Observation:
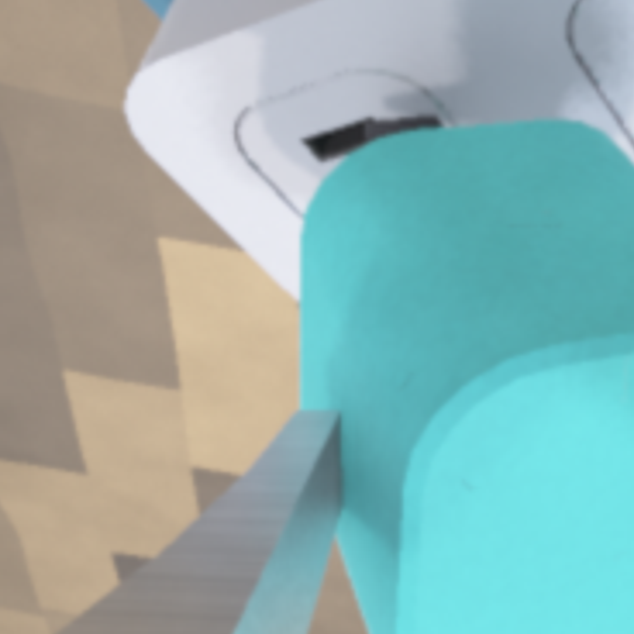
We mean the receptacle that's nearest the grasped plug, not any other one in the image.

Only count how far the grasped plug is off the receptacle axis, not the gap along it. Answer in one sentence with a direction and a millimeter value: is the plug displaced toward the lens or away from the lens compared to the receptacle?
It is displaced 4.2 mm toward the lens.
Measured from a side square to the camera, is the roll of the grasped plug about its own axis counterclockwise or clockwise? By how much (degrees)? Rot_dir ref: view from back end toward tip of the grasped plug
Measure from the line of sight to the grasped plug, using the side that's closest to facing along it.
28 deg clockwise
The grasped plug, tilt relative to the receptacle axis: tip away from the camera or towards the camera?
away
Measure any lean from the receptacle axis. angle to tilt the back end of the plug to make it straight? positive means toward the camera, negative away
-24°
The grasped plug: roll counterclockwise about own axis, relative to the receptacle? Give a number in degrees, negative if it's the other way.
-36
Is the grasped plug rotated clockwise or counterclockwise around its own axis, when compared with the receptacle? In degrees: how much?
36 deg clockwise
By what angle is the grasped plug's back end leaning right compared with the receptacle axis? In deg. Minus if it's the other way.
23
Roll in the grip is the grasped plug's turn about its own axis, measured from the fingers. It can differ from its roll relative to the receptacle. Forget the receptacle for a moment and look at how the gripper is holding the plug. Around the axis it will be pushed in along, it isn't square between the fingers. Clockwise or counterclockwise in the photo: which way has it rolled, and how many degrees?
clockwise, 5 degrees
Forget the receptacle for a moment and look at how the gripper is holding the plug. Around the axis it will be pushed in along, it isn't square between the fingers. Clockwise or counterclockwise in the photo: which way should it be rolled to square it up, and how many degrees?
counterclockwise, 5 degrees
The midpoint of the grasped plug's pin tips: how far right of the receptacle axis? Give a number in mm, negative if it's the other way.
1.1
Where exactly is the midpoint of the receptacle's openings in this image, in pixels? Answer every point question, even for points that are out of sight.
[384, 185]
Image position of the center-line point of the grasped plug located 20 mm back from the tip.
[469, 311]
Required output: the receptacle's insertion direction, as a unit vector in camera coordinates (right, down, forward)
[0.11, -0.73, 0.68]
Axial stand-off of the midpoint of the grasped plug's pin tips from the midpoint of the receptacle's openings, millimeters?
3.5 mm
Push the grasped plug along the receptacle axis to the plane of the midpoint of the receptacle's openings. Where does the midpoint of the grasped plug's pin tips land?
[404, 159]
